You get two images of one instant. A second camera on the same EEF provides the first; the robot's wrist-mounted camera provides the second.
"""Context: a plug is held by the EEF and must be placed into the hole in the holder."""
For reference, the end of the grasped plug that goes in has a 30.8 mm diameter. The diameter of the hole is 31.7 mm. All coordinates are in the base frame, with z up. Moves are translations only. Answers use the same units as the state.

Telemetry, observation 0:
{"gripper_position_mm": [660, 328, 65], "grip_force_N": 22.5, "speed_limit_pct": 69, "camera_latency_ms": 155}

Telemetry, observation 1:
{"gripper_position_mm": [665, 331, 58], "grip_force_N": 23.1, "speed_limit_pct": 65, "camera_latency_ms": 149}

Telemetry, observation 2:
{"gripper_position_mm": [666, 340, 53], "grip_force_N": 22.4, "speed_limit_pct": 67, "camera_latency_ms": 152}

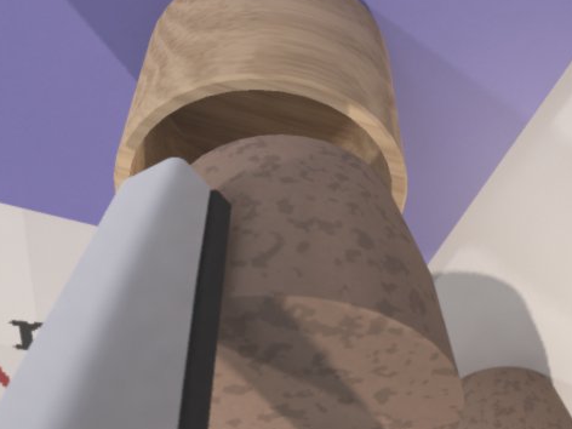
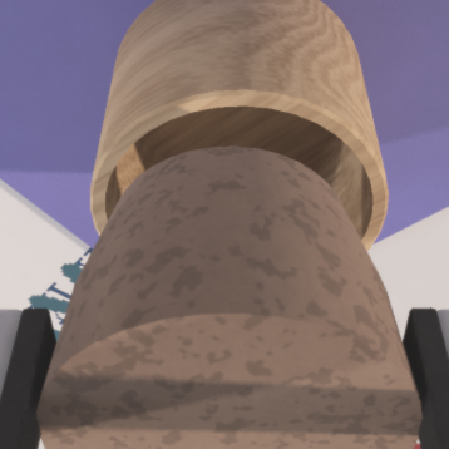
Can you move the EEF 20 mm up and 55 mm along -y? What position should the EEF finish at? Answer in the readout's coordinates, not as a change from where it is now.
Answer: [666, 285, 73]
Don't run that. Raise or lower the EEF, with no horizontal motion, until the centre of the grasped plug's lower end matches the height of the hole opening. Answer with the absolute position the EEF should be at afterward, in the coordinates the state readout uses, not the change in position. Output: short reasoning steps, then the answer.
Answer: Now at [666, 340, 53]
Move by [0, 0, -7]
x: 666 + 0 = 666
y: 340 + 0 = 340
z: 53 - 7 = 46
=> [666, 340, 46]
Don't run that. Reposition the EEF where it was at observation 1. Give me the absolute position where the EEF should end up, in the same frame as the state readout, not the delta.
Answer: [665, 331, 58]
